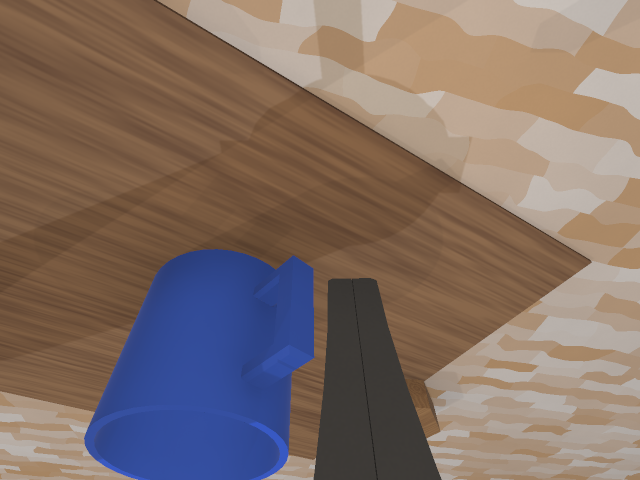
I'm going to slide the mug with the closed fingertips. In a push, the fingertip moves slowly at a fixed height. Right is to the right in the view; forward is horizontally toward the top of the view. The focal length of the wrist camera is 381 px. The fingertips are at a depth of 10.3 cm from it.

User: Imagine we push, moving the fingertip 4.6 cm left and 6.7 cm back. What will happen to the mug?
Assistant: It slides along with almost no turn.
